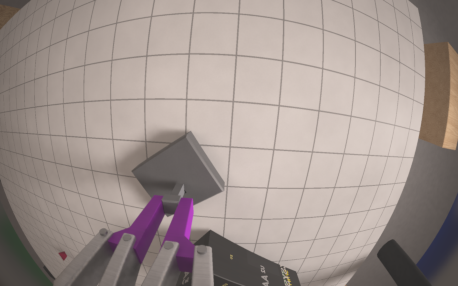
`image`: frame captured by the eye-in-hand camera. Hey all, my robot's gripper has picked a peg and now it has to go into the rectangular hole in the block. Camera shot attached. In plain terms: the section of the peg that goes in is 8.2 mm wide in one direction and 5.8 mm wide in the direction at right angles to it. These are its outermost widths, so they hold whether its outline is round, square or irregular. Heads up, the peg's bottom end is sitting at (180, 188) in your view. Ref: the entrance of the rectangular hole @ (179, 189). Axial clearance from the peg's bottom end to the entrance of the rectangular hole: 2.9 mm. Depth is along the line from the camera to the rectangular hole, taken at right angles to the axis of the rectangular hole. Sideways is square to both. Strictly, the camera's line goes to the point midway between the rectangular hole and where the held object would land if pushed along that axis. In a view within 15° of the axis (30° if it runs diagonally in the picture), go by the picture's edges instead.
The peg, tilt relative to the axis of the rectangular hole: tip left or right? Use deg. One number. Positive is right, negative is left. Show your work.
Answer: Tip at (180, 188)
20 mm back along its center line: (173, 202)
If it were straight, that would be at (173, 202)
The difference has a component of 0.1 px left
At about 1.47 px/mm, that's 0.1 / 1.47 = 0.1 mm
Its rear end leans asin(0.1 / 20) = 0° that way
Final answer: 0
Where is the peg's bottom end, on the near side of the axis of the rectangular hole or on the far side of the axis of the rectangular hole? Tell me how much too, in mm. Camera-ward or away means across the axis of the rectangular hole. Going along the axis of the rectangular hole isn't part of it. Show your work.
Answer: Tip at (180, 188), rectangular hole at (179, 189)
Gap along the axis ≈ 2.9 mm
Pushed straight in, it lands at (181, 186)
Its miss has a component of 3.7 px to the near side
Scale that way ≈ 1.03 px/mm
Offset = 3.7 / 1.03 = 3.6 mm
Final answer: 3.6 mm to the near side
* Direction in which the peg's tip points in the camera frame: [0.02, -0.28, 0.96]
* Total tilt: 0°
